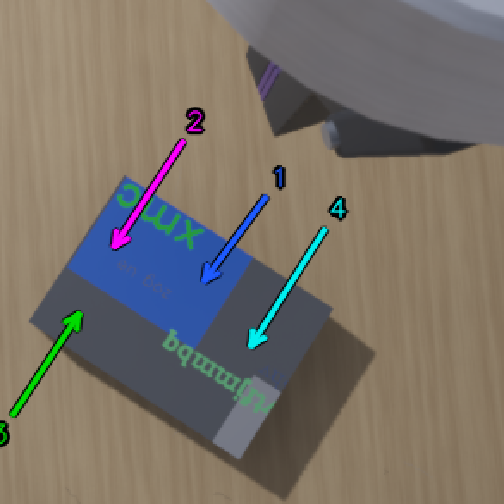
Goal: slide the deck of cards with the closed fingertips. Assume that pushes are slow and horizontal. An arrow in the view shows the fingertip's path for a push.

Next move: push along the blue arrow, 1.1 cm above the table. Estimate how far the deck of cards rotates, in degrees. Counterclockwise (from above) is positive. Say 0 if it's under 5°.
0
